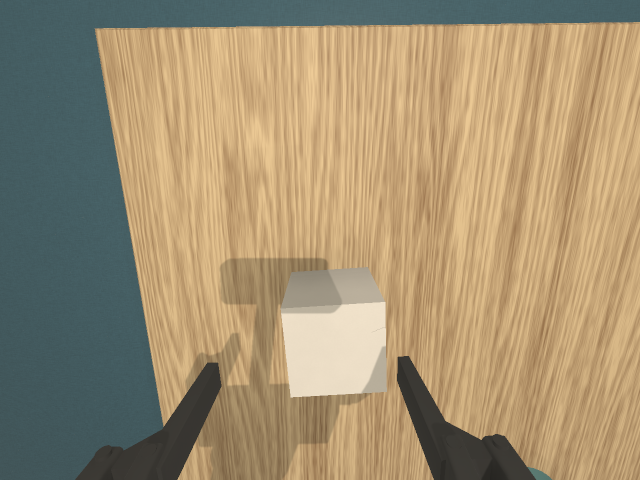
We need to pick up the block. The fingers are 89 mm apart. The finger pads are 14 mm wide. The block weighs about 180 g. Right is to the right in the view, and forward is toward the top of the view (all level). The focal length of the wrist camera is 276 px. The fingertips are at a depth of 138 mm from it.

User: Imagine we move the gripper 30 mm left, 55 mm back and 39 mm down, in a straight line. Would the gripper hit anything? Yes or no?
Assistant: Yes

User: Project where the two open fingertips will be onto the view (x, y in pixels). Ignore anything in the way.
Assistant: (204, 403) and (333, 399)

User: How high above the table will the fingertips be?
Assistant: 40 mm

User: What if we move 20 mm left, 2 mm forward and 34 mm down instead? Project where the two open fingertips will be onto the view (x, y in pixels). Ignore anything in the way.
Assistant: (206, 333) and (349, 328)

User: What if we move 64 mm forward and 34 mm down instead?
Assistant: (231, 236) and (388, 230)

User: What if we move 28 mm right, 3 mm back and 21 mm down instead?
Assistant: (281, 353) and (435, 348)

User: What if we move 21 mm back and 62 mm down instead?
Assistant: (252, 340) and (372, 336)

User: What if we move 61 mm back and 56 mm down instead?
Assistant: (253, 391) and (371, 388)

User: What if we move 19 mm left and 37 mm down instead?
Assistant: (210, 333) and (350, 328)

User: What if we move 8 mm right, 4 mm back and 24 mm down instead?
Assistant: (248, 350) and (399, 345)
